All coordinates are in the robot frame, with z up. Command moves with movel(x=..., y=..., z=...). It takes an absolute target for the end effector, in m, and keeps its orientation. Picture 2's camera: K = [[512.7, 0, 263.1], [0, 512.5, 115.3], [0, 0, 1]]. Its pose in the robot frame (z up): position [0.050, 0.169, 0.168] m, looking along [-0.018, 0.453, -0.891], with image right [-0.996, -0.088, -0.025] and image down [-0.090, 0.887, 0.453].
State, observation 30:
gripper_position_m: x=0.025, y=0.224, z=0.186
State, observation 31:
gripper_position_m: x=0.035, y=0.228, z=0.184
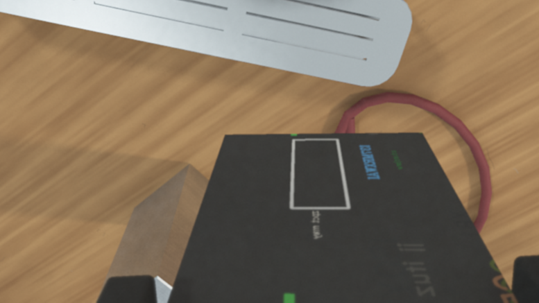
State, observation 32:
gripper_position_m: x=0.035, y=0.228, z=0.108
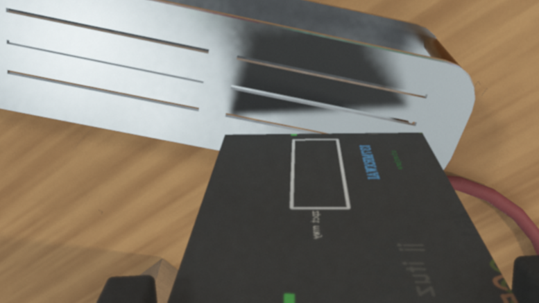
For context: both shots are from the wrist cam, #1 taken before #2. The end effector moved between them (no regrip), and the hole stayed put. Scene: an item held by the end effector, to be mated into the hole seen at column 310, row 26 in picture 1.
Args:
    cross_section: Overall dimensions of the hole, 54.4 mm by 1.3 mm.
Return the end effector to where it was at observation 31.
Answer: movel(x=0.035, y=0.228, z=0.184)
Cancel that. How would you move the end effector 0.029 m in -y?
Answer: movel(x=0.035, y=0.199, z=0.108)
